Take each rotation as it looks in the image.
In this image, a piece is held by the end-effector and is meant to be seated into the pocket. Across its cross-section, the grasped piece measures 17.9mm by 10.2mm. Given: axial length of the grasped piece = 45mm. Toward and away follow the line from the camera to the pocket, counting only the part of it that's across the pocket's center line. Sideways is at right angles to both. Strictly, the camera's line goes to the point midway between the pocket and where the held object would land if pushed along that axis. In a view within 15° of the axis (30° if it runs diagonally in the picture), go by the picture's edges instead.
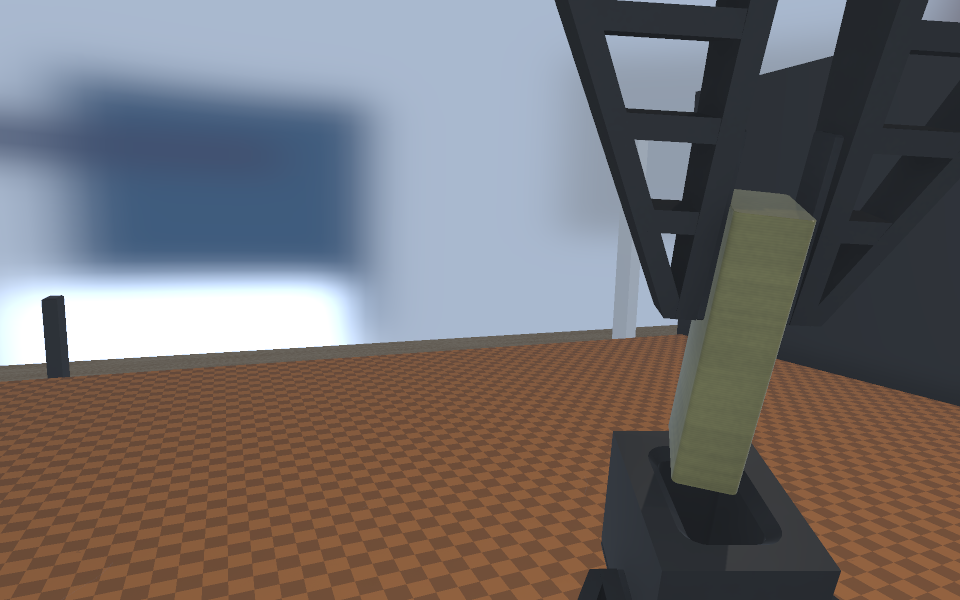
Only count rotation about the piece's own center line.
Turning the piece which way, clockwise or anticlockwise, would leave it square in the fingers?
Anticlockwise

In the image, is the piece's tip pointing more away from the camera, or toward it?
Away
